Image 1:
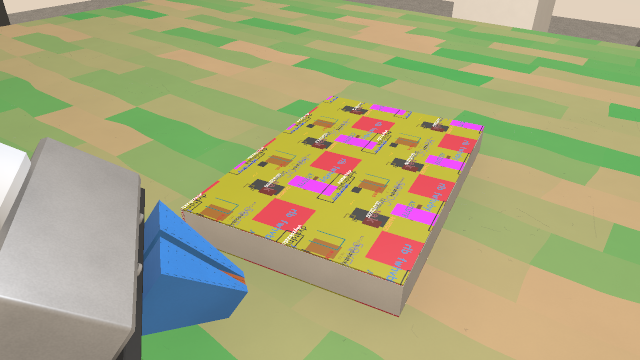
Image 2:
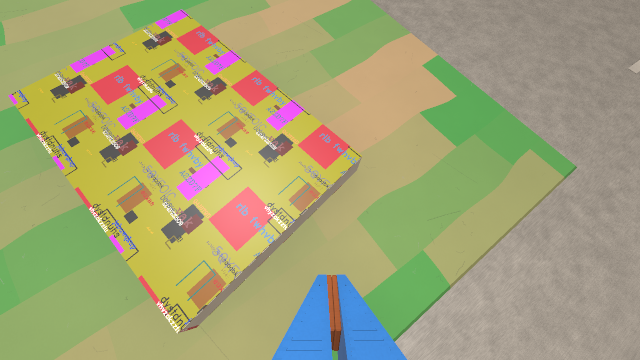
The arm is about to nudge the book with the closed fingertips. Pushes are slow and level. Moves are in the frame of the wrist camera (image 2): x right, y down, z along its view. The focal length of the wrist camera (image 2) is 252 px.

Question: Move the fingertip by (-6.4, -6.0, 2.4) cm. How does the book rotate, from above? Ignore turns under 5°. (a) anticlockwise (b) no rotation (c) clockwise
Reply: b

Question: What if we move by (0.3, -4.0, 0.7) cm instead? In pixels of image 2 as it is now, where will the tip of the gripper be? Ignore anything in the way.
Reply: (336, 208)

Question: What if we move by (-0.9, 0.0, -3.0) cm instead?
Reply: (311, 315)

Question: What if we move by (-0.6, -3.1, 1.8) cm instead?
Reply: (318, 221)

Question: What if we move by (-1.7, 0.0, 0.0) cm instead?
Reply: (297, 285)
